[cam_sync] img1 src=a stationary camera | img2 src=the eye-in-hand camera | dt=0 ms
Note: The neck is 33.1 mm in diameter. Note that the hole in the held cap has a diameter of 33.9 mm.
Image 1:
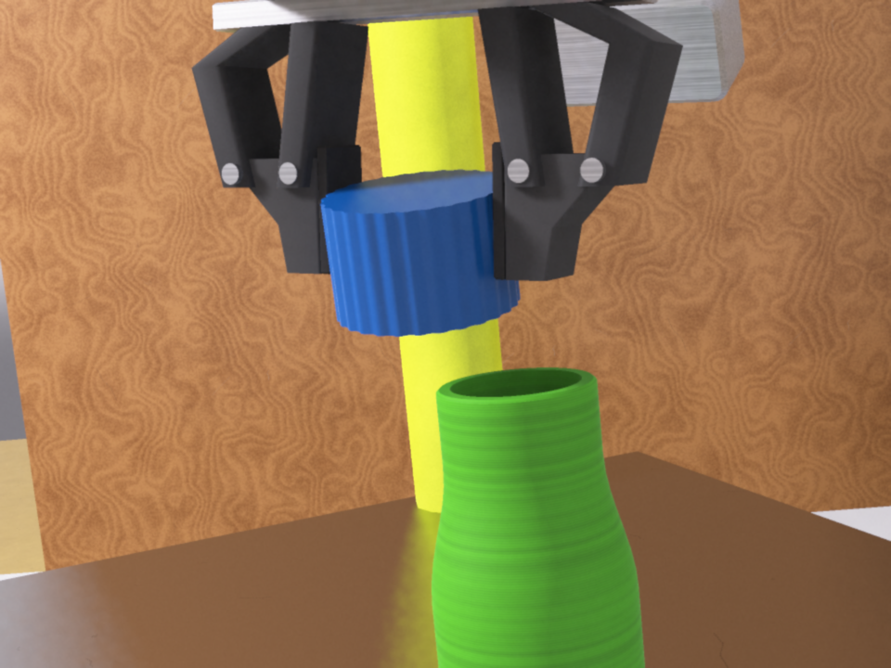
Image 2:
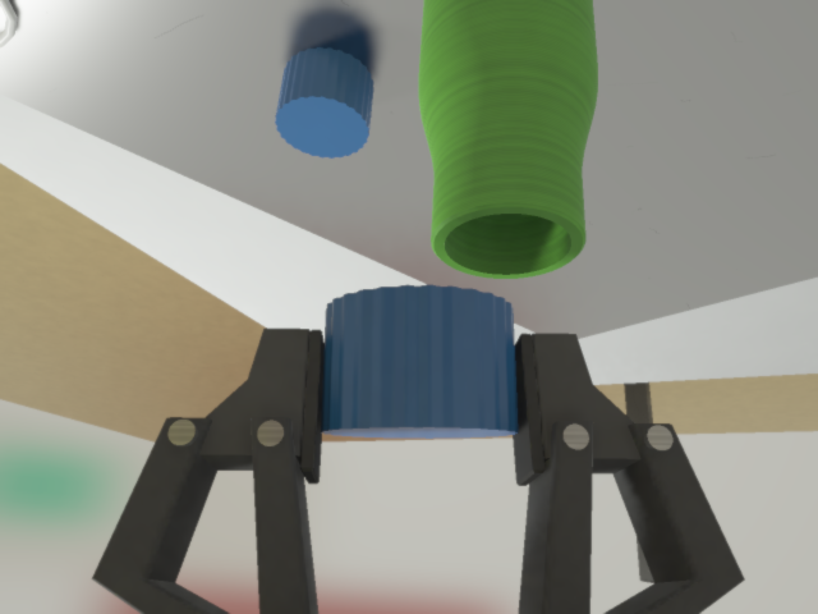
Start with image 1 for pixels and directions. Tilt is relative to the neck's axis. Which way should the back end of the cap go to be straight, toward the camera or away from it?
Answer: Away from the camera, by 9°.

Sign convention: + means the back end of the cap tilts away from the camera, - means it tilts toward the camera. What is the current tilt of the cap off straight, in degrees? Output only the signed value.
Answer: -9

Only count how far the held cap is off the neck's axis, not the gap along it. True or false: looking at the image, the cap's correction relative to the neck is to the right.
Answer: True

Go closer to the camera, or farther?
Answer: Closer.

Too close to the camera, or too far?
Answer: Too far.

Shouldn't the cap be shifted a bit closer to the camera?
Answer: Yes
